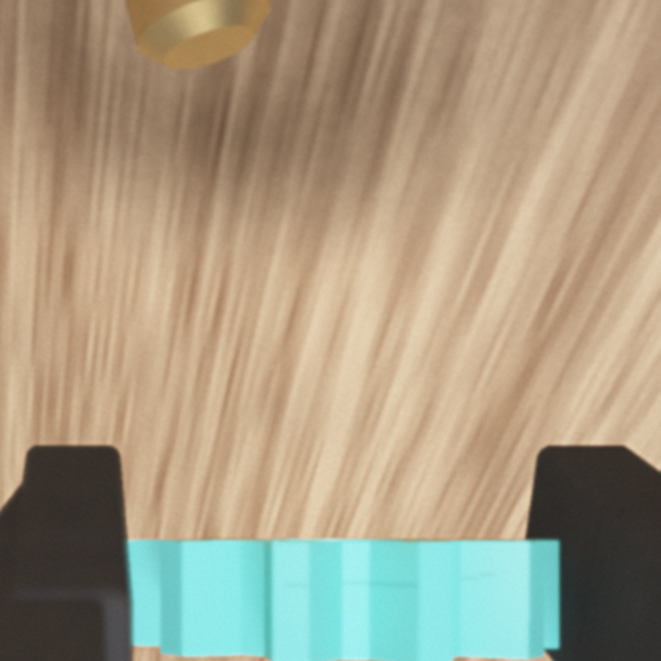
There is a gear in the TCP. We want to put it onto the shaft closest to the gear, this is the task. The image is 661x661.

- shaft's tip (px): (208, 48)
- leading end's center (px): (332, 539)
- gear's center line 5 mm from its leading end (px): (331, 593)
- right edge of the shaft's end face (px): (254, 33)
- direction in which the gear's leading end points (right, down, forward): [0.00, -1.00, -0.01]
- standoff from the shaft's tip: 46.4 mm
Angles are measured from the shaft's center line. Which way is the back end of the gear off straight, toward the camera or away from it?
Toward the camera, by 3°.
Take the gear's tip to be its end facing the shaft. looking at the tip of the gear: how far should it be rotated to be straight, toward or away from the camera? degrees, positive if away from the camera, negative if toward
-3°
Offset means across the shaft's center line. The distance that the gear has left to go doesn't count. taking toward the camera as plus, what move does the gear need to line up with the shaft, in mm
+1.4 mm
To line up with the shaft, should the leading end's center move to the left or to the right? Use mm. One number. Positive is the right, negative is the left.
0.2
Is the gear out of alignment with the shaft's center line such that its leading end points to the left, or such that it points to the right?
right
